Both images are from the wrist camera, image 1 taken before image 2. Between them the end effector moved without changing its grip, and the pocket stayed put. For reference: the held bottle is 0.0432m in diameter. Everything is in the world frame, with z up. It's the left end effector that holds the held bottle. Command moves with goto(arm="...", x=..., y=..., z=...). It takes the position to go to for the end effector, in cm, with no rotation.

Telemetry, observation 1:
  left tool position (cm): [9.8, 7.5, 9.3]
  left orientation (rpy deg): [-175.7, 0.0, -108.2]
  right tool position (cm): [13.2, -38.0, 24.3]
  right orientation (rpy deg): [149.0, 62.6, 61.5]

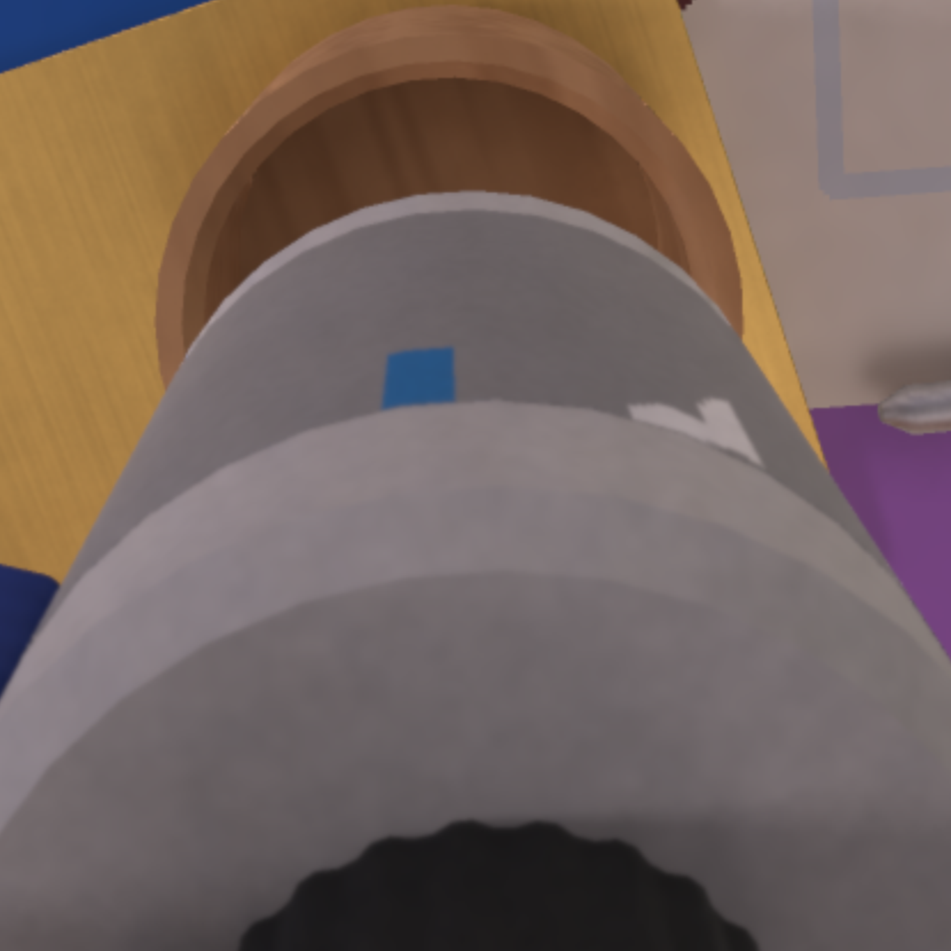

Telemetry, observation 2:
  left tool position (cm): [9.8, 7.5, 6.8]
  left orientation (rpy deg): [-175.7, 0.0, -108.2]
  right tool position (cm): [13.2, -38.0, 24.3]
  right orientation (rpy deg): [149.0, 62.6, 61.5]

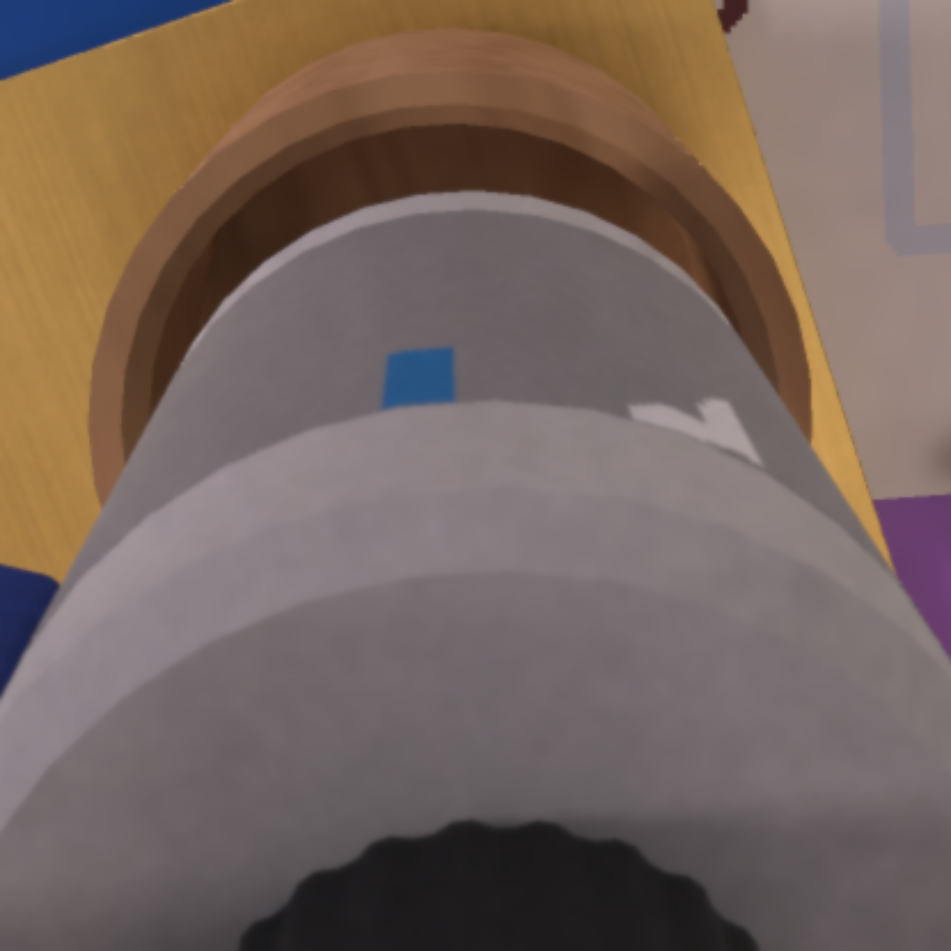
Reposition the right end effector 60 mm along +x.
goto(arm="right", x=19.2, y=-38.0, z=24.3)
